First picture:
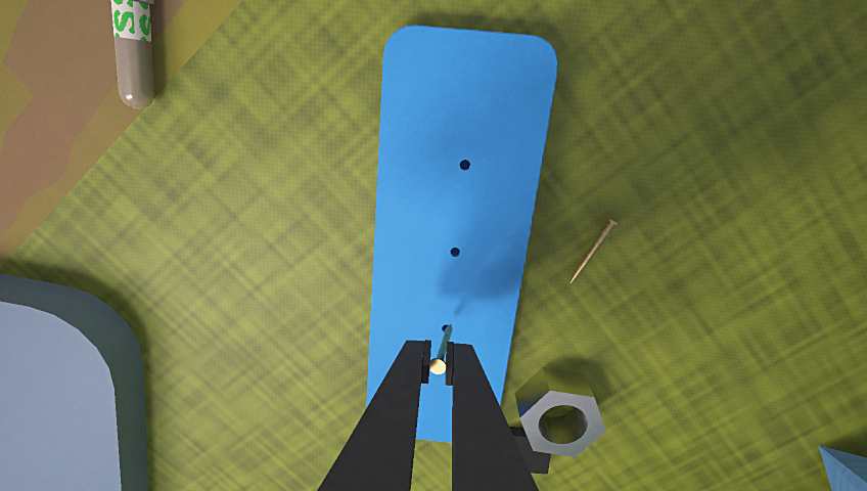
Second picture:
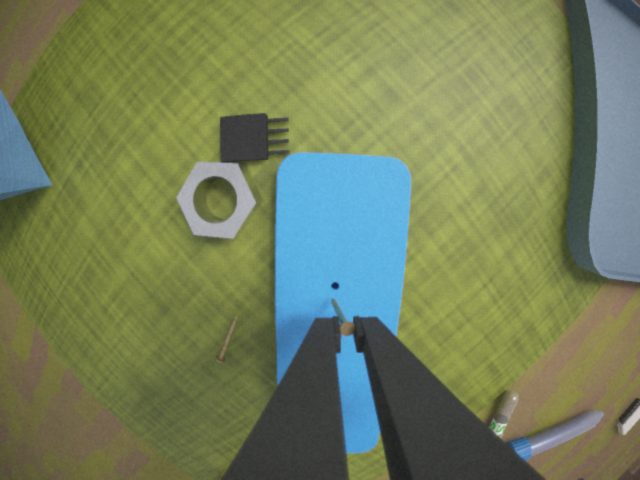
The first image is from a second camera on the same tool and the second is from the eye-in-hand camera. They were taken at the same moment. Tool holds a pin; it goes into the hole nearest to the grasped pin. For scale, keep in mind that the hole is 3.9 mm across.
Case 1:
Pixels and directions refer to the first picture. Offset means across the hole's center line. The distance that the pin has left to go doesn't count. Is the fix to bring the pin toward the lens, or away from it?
Away from the lens, 4 mm.
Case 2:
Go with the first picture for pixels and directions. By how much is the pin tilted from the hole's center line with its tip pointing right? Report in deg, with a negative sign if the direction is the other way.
8
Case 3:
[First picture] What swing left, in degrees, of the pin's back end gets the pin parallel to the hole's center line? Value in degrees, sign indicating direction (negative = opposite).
-8
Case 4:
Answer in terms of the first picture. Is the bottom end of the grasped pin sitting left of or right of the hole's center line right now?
right
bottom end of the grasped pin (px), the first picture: [450, 324]
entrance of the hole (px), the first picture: [446, 328]
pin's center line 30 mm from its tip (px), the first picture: [437, 366]
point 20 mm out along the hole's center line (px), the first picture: [445, 356]
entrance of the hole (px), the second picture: [335, 286]
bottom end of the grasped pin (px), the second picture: [332, 298]
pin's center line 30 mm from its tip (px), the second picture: [347, 328]
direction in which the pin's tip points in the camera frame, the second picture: [-0.15, -0.19, 0.97]
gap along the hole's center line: 4 mm
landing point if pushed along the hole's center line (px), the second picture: [331, 295]
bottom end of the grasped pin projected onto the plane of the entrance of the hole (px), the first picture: [450, 319]
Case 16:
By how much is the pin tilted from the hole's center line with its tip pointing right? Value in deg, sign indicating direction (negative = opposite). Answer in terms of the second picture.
-8
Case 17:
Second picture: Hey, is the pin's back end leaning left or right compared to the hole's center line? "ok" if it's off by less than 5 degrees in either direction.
right
